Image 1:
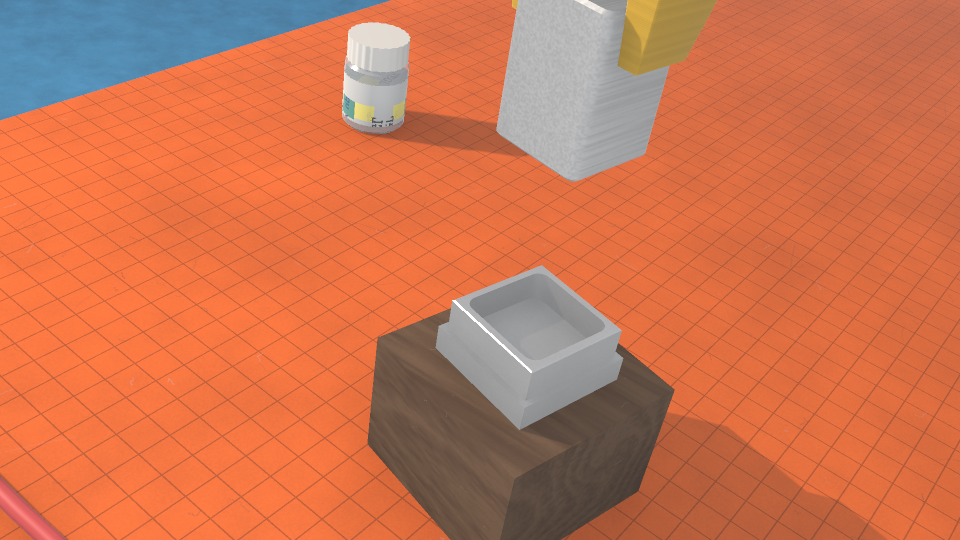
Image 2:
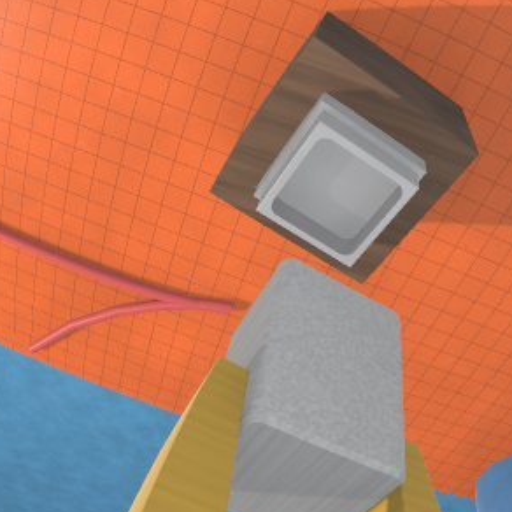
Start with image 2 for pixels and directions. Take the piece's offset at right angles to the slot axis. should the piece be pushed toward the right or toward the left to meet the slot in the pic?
toward the right

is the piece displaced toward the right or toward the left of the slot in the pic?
toward the left

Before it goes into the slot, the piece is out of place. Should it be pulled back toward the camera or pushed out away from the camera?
Pulled back

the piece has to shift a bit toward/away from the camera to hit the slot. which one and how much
toward, 1.6 mm

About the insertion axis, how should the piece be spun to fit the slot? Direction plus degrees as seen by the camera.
CW 2.9°

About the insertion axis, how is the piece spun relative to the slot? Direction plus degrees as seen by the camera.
CCW 2.9°
